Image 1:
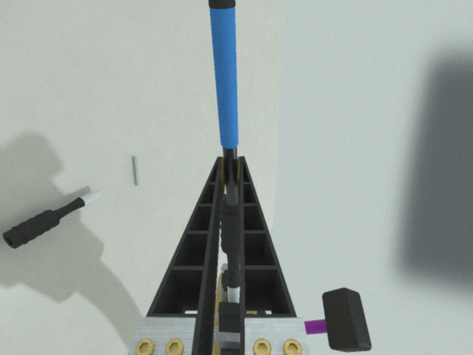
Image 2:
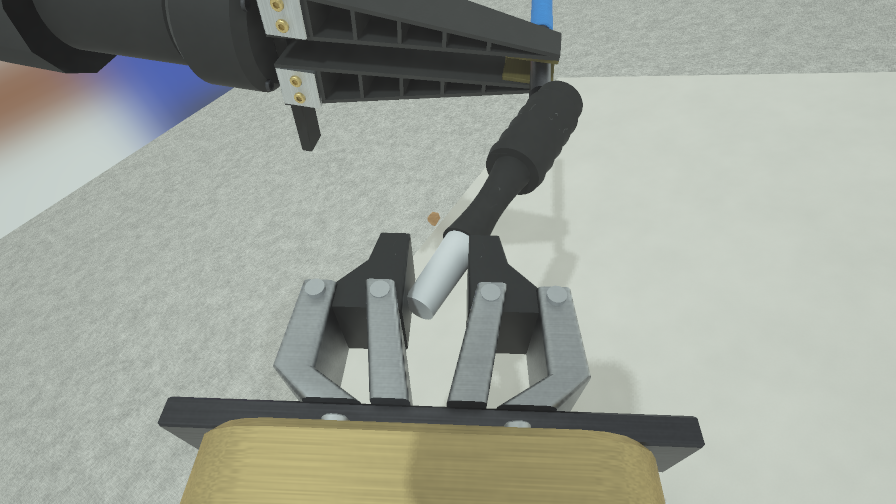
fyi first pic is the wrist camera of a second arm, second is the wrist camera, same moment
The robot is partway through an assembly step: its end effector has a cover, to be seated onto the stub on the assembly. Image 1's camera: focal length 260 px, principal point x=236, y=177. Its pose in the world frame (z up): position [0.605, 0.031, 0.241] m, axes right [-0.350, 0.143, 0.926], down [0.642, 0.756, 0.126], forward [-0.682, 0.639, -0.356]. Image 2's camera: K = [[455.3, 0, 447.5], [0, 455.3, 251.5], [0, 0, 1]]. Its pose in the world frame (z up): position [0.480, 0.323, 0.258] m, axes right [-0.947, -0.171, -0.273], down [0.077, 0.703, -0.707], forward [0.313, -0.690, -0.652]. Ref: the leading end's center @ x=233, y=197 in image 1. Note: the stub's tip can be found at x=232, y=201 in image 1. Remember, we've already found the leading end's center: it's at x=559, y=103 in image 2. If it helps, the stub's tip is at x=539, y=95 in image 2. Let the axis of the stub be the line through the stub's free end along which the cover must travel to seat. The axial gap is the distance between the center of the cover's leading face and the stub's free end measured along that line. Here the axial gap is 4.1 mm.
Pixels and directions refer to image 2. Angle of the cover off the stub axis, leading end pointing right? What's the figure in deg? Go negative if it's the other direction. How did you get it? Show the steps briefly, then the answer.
Leading end at x=559, y=103
50 mm back along its center line: x=502, y=185
If it were straight, that would be at x=561, y=198
The difference has a component of 58.9 px left
At about 3.25 px/mm, that's 58.9 / 3.25 = 18.1 mm
Its rear end leans asin(18.1 / 50) = 21° that way, so its leading end points right
=> 21
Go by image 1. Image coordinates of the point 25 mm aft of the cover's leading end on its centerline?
x=233, y=227
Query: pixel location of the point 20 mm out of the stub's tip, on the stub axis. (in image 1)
x=233, y=219
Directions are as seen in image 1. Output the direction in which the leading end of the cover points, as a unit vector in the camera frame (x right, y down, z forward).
[0.01, -0.93, -0.36]
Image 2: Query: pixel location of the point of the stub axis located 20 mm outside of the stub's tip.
x=539, y=128
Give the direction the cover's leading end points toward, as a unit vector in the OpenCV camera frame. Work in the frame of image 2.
[0.49, -0.70, 0.53]
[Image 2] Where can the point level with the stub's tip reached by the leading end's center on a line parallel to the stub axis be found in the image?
x=559, y=96
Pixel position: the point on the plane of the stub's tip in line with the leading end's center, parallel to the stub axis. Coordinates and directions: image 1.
x=233, y=193
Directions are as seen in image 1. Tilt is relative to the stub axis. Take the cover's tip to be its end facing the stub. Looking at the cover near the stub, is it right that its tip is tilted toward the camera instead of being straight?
No
